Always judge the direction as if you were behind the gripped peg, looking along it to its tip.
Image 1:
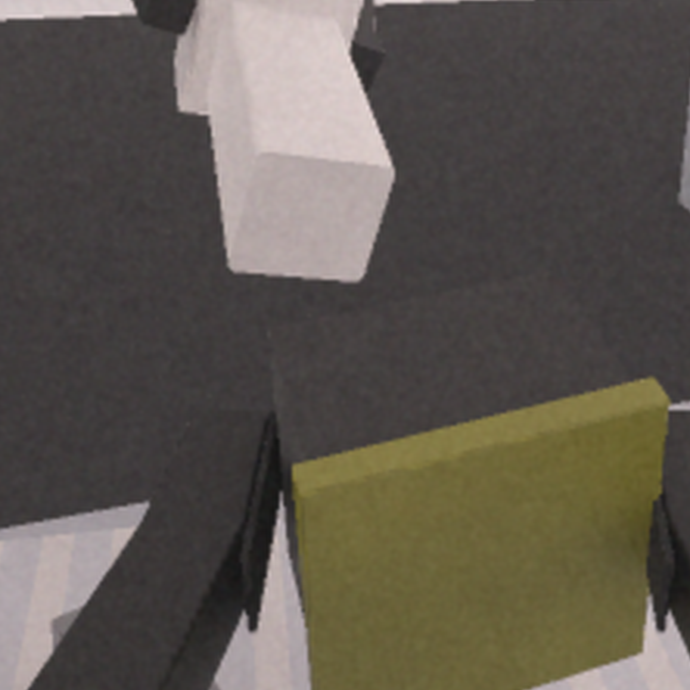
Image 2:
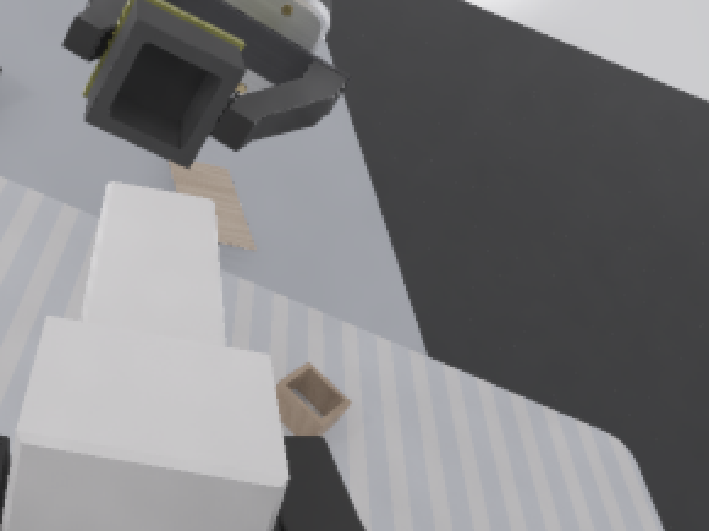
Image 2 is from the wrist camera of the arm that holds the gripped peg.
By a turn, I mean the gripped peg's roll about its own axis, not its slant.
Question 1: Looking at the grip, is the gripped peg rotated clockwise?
yes
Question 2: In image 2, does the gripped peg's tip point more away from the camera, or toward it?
away
